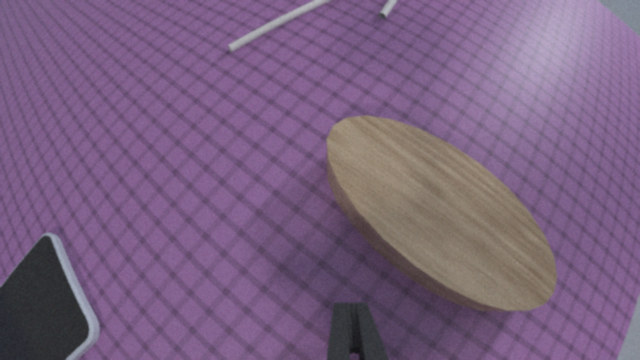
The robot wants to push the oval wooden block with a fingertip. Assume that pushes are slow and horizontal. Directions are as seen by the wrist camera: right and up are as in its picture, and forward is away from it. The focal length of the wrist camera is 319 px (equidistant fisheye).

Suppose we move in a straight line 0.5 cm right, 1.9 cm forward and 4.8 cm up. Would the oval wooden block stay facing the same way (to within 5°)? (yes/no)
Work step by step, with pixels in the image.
The push goes from [350, 305] to [358, 185].
In the image, it goes mostly up.
The center of mass is at [442, 219].
The push's line passes left of the center of mass.
Pushing up, left of the center of mass, turns it clockwise.
Answer: no

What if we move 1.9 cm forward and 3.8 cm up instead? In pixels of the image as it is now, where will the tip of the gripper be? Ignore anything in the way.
[347, 209]

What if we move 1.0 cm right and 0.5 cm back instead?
[376, 310]

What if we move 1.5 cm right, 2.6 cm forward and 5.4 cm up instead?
[378, 172]

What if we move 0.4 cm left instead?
[339, 305]
